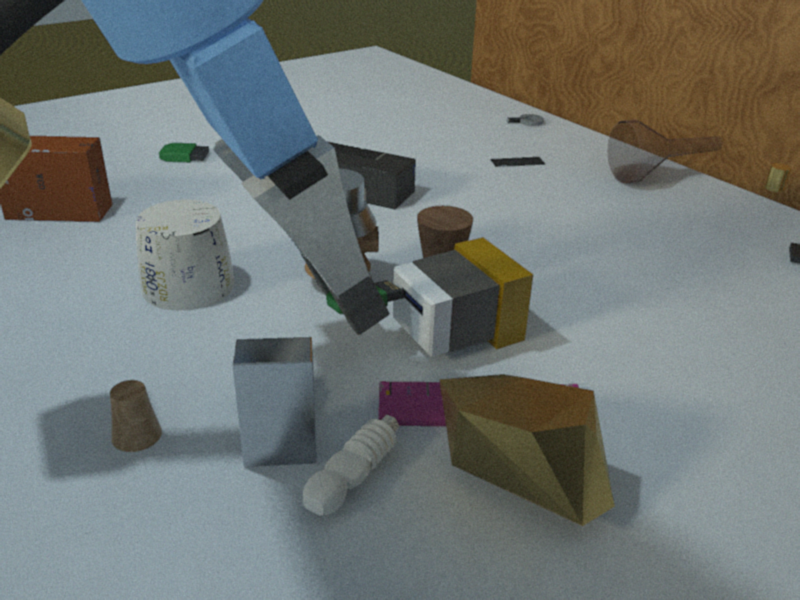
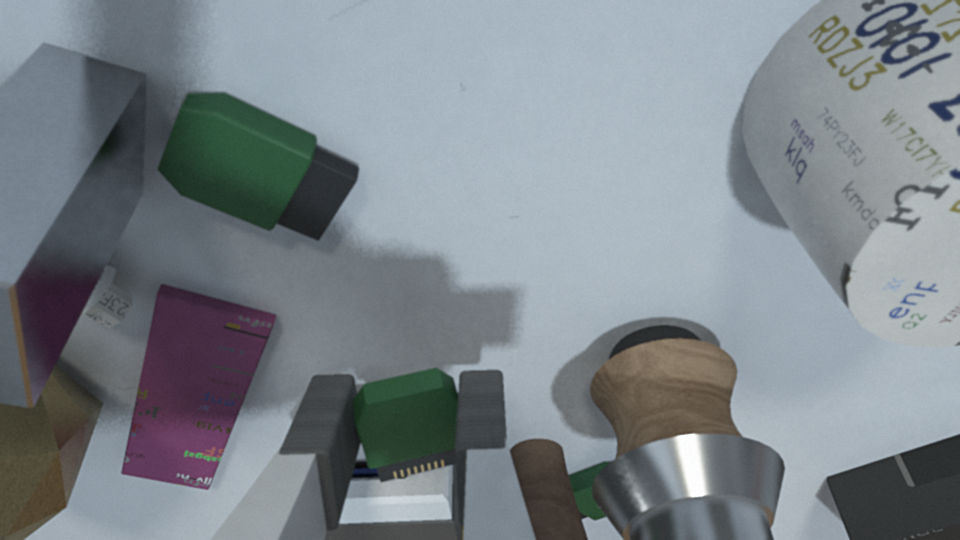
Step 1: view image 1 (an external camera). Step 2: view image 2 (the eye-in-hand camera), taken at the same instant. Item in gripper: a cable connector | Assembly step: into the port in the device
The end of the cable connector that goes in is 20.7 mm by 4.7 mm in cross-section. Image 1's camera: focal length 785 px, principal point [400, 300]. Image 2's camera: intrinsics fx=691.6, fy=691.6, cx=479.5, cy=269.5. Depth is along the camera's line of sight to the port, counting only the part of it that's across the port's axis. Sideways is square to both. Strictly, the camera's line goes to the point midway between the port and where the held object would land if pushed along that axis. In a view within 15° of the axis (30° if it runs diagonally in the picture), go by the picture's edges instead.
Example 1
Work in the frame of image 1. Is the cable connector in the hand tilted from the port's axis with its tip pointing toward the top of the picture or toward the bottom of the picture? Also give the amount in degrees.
Down, 1 deg
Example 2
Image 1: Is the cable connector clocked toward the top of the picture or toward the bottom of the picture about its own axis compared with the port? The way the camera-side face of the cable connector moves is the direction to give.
Up
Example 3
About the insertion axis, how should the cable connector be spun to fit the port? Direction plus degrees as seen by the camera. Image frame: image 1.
CW 14°
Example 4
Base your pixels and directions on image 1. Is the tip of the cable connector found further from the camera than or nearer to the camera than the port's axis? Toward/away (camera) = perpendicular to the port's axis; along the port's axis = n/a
Further
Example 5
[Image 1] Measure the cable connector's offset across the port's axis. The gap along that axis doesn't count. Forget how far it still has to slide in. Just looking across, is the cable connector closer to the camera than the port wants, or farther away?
farther away
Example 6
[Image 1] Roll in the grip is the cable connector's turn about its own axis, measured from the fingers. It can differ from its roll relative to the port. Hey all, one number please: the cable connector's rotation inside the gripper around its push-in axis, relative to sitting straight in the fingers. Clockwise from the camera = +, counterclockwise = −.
-14°
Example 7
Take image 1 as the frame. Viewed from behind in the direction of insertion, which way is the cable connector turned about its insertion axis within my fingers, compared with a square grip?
Anticlockwise
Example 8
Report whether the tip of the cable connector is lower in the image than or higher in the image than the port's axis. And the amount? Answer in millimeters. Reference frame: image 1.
Higher, 8.9 mm
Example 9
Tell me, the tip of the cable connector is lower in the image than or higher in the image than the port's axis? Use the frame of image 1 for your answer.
Higher
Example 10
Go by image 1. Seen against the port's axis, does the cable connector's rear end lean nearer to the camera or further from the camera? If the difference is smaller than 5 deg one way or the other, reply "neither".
neither
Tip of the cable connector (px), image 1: [395, 288]
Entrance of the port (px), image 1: [412, 301]
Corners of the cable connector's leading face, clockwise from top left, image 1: [386, 279], [404, 289], [404, 298], [387, 287]
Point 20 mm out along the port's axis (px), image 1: [378, 311]
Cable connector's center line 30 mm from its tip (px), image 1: [343, 301]
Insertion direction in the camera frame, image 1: [0.87, -0.24, 0.42]
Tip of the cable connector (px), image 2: [418, 465]
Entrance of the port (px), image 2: [366, 469]
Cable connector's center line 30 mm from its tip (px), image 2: [405, 400]
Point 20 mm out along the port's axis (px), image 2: [352, 429]
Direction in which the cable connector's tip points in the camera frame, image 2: [0.03, 0.70, 0.71]
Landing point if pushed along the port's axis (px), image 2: [419, 469]
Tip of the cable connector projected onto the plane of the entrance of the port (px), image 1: [399, 287]
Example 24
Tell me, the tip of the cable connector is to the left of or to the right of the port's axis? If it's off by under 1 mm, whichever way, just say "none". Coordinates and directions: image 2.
Right
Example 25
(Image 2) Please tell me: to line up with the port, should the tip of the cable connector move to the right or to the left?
Left
